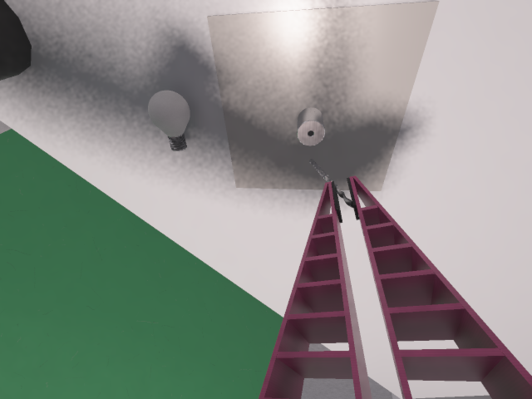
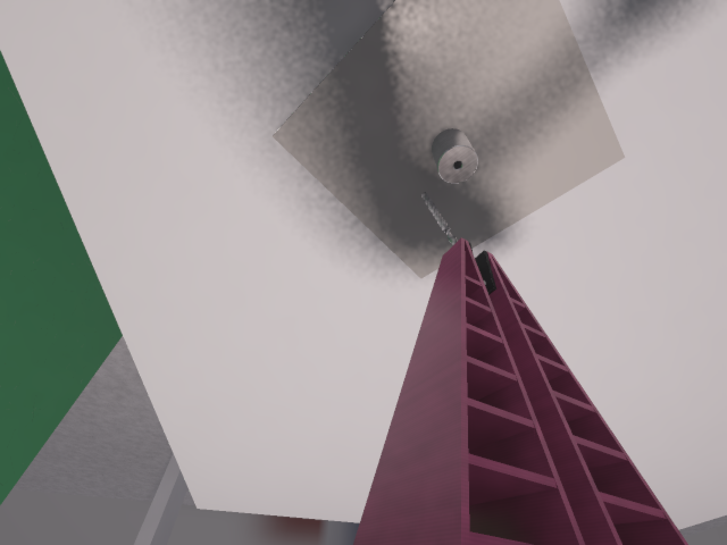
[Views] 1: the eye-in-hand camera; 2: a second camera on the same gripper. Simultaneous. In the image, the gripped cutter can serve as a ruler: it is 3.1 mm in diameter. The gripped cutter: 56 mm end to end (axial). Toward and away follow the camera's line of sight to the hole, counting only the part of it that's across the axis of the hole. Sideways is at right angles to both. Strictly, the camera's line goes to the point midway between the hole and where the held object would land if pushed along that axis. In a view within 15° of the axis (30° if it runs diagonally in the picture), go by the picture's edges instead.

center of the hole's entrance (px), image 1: [310, 133]
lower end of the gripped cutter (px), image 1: [311, 160]
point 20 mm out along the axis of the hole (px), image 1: [311, 149]
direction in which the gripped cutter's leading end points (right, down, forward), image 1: [-0.21, -0.52, 0.83]
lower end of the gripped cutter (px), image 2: [423, 194]
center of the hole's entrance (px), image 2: [457, 165]
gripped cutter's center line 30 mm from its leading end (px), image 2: [452, 238]
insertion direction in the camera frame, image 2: [0.03, -0.65, 0.76]
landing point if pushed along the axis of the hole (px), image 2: [423, 193]
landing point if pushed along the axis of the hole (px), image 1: [311, 160]

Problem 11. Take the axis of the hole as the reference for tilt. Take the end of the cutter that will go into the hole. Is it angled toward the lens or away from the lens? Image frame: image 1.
Away from the lens

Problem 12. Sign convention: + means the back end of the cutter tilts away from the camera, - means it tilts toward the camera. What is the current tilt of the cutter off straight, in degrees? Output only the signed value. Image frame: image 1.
-4.9

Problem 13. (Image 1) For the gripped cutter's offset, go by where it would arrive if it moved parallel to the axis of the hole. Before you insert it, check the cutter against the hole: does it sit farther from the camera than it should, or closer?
Farther

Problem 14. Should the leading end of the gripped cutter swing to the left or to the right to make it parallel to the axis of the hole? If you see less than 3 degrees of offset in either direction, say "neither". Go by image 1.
right

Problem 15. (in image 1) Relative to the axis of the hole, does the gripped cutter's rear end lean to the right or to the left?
right

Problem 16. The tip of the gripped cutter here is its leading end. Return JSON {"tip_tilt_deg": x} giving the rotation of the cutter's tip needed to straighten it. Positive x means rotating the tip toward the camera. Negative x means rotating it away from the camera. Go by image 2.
{"tip_tilt_deg": -16.2}

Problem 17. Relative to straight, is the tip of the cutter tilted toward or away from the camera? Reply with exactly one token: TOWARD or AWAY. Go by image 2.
TOWARD
